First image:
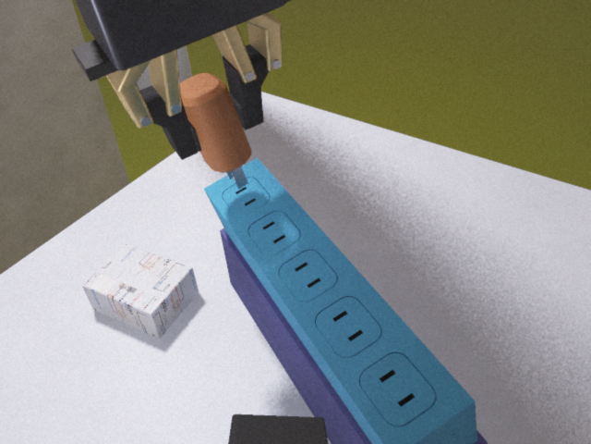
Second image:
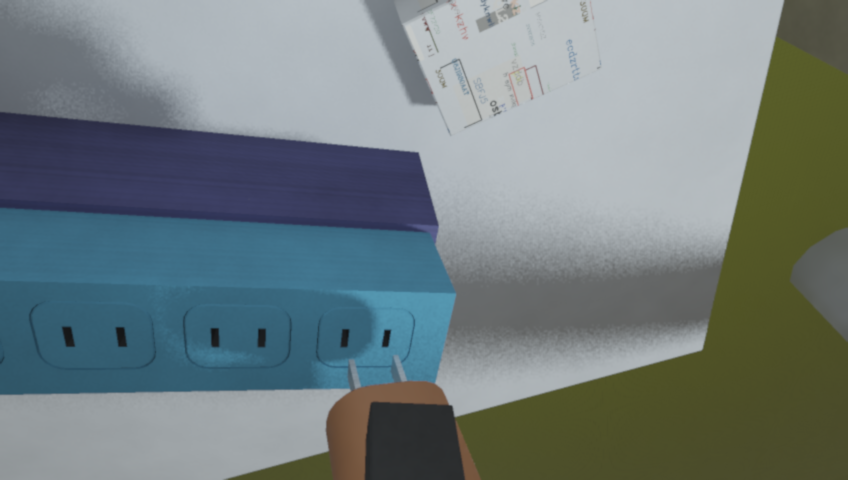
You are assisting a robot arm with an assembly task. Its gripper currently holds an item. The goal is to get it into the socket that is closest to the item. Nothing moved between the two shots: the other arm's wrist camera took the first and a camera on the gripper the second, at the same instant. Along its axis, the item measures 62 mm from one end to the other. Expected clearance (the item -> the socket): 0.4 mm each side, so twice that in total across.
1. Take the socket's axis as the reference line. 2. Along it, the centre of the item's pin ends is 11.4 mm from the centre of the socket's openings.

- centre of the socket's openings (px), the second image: (365, 338)
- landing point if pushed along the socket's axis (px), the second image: (368, 338)
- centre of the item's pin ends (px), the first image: (238, 181)
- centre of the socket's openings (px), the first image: (245, 196)
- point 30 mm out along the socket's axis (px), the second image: (376, 415)
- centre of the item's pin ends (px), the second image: (372, 364)

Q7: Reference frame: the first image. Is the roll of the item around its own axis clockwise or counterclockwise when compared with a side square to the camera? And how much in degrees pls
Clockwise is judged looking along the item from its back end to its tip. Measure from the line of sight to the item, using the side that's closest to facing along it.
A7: counterclockwise, 12°
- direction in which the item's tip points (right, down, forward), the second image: [-0.28, -0.52, 0.81]

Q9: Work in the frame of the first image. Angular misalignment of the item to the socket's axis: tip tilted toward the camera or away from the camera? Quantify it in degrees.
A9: toward, 6°

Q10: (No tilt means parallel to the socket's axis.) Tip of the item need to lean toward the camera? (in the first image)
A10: No
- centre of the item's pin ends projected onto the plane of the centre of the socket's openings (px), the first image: (245, 195)
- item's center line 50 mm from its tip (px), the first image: (206, 105)
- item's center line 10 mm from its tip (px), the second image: (379, 390)

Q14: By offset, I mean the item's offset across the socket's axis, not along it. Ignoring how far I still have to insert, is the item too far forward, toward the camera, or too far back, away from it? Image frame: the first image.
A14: It's too far back.

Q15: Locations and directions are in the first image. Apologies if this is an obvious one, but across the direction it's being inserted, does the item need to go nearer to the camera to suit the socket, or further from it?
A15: nearer

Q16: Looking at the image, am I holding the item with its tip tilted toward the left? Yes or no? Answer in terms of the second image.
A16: Yes
